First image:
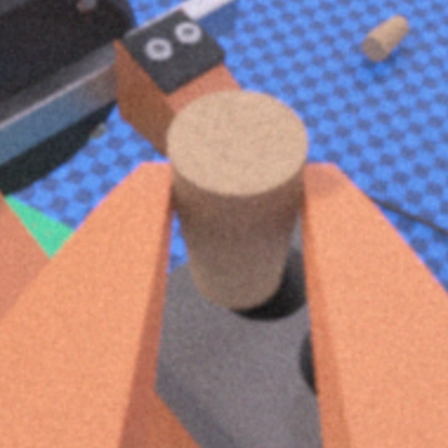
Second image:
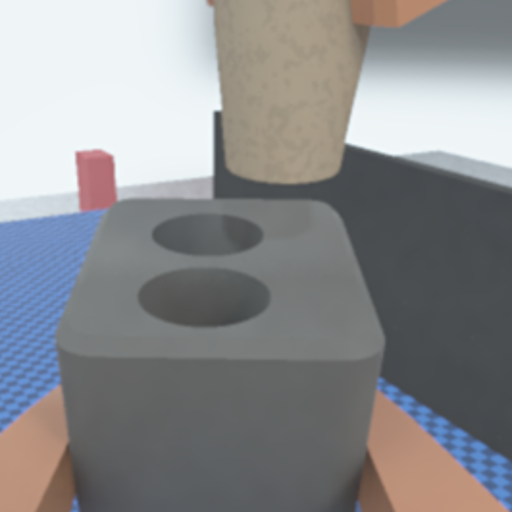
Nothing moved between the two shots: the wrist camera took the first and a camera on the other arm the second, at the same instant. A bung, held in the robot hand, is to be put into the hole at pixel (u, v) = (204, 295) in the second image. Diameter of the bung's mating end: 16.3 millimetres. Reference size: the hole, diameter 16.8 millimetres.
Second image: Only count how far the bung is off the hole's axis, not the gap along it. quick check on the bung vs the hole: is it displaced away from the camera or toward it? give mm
away from the camera, 3.5 mm

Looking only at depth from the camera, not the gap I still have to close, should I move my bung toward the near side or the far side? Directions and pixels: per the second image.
Toward the near side.
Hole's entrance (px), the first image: (263, 278)
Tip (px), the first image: (236, 269)
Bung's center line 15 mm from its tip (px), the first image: (237, 207)
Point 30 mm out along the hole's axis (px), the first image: (269, 161)
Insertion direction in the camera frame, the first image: [0.00, 0.65, 0.76]
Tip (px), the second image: (282, 165)
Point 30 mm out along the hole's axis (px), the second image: (205, 25)
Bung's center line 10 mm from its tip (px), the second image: (288, 71)
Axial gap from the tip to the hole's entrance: 15.2 mm
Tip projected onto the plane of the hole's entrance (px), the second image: (274, 284)
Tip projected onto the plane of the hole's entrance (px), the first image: (236, 322)
